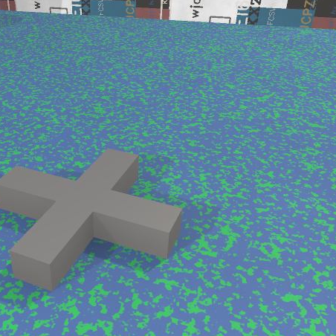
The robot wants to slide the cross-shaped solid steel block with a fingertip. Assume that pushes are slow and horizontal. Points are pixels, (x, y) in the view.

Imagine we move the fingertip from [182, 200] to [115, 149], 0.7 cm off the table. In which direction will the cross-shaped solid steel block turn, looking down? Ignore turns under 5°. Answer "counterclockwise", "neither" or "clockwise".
counterclockwise

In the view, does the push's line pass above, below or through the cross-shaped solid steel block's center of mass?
Above it

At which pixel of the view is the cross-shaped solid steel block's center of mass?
[84, 208]

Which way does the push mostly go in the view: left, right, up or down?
left
